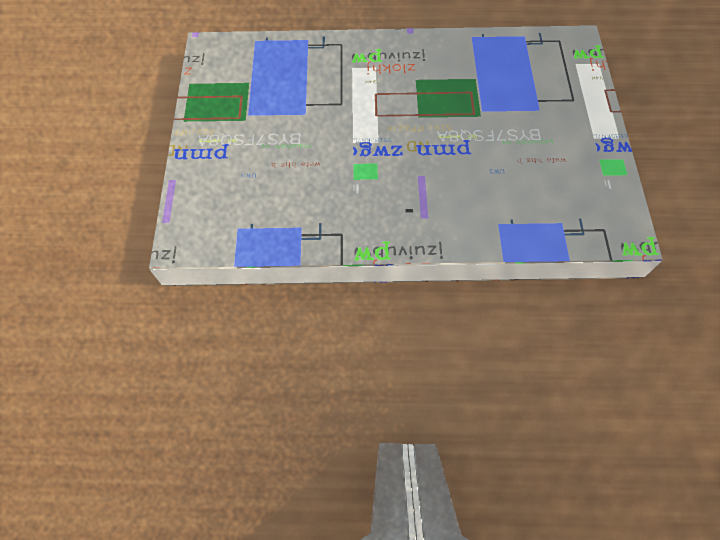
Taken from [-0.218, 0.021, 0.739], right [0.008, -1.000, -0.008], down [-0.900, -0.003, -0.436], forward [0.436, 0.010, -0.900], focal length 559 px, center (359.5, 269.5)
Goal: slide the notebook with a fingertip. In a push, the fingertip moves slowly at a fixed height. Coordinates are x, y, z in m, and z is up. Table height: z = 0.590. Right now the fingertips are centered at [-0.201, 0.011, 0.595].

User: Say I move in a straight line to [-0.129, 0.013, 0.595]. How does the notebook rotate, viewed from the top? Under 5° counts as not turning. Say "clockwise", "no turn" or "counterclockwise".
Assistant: no turn
